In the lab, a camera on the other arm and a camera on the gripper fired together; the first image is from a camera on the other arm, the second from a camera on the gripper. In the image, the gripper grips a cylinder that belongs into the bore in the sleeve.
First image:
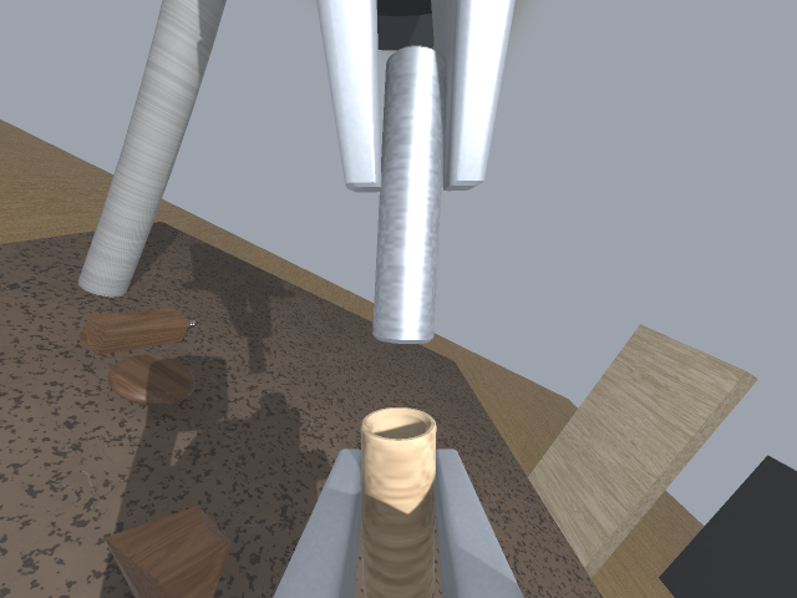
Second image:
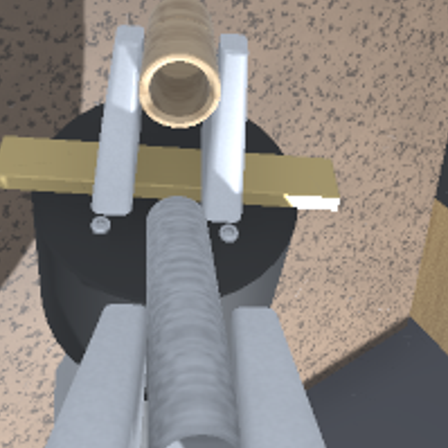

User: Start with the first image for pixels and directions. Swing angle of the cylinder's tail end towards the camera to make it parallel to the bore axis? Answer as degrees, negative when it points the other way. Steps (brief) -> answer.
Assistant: If it were straight, the cylinder would be seen about 77° from end-on
It's seen about 82° from end-on
Its tail end leans 82 - 77 = 5° farther from the camera, so its leading end points closer to the camera
=> 5
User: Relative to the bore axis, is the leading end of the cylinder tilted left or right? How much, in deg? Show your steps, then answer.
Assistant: Leading end at (402, 339)
50 mm back along its center line: (416, 75)
If it were straight, that would be at (403, 60)
The difference has a component of 14.0 px right
At about 5.5 px/mm, that's 14.0 / 5.5 = 2.5 mm
Its tail end leans asin(2.5 / 50) = 3° that way, so its leading end points left
=> 3° left
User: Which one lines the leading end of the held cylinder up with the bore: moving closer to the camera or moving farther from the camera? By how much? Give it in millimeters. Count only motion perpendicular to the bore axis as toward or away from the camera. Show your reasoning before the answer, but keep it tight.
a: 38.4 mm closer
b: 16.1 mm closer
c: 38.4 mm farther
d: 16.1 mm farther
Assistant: The first image: leading end at (402, 339), bore at (398, 422)
The second image: leading end at (176, 220), bore at (179, 91)
Let g be the gap along the axis, d the offset away from the first image's camera, and s the offset to the right in the first image
s ≈ 0.9 mm
In the first image it looks 14.9 mm out along the axis: 0.9 g + 0.44 d = 14.9
In the second image it looks 25.1 mm out along the axis: 0.43 g - 0.9 d + 0.07 s = 25.1
Solving: g = 24.4 mm, d = -16.1 mm
=> d
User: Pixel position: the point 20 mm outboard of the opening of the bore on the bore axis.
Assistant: (398, 342)
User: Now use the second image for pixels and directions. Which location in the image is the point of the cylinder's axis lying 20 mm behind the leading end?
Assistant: (182, 288)
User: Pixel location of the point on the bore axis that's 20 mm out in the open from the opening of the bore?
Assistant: (178, 136)
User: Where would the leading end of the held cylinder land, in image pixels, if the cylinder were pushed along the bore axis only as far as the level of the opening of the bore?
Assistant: (177, 154)
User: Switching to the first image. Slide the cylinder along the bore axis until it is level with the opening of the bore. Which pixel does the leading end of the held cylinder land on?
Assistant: (402, 459)
